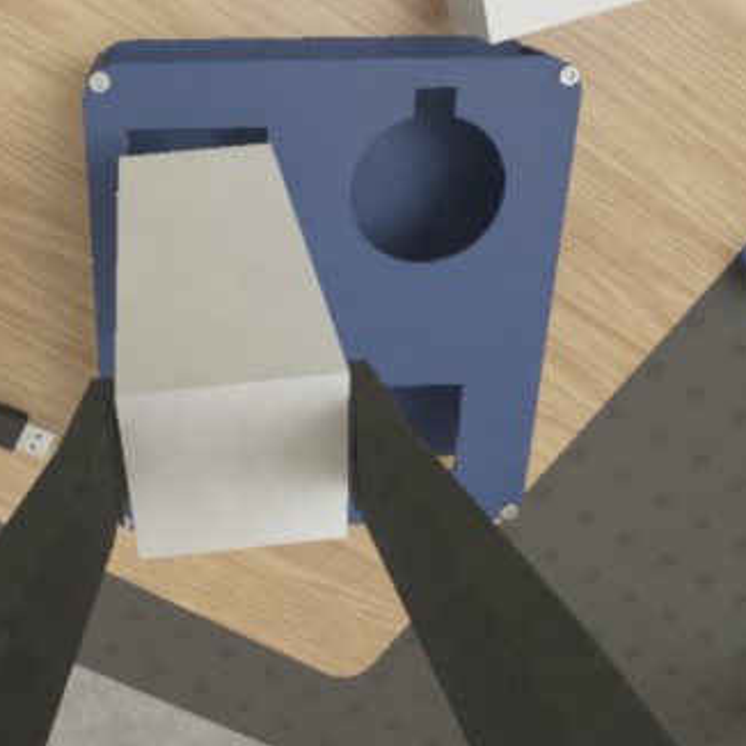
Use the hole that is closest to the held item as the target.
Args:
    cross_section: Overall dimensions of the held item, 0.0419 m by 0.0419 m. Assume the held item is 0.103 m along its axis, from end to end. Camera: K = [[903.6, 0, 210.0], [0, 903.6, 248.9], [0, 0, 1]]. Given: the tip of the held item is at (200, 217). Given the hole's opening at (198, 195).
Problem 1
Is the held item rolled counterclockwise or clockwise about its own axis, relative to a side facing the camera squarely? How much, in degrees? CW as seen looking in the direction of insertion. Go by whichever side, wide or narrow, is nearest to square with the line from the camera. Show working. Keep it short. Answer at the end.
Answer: Across its tip, its midline runs from (127, 224) to (272, 210)
Square to the camera, that would run from (128, 228) to (272, 206)
So it's rolled about 4° clockwise
Answer: clockwise, 4°
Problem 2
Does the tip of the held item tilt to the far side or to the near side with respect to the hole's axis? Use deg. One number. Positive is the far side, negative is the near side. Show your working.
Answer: Tip at (200, 217)
50 mm back along its center line: (214, 315)
If it were straight, that would be at (205, 288)
The difference has a component of 28.6 px to the far side
At about 3.82 px/mm, that's 28.6 / 3.82 = 7.5 mm
Its tail end leans asin(7.5 / 50) = 9° that way, so its tip points to the near side
Answer: -9
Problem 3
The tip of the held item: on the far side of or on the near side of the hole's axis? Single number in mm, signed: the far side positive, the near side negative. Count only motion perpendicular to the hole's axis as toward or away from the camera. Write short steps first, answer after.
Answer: Tip at (200, 217), hole at (198, 195)
Gap along the axis ≈ 20.5 mm
Pushed straight in, it lands at (198, 194)
Its miss has a component of 0.3 px to the near side
Scale that way ≈ 3.09 px/mm
Offset = 0.3 / 3.09 = 0.1 mm
Answer: -0.1
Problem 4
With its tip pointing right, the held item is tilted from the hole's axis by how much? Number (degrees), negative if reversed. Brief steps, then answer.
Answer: Tip at (200, 217)
50 mm back along its center line: (214, 315)
If it were straight, that would be at (205, 288)
The difference has a component of 7.4 px right
At about 4.21 px/mm, that's 7.4 / 4.21 = 1.8 mm
Its tail end leans asin(1.8 / 50) = 2° that way, so its tip points left
Answer: -2
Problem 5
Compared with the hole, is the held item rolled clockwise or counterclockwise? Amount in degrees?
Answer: counterclockwise, 4°
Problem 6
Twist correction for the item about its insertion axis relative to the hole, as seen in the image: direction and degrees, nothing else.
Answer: clockwise 4°
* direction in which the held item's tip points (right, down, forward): [-0.08, -0.50, 0.86]
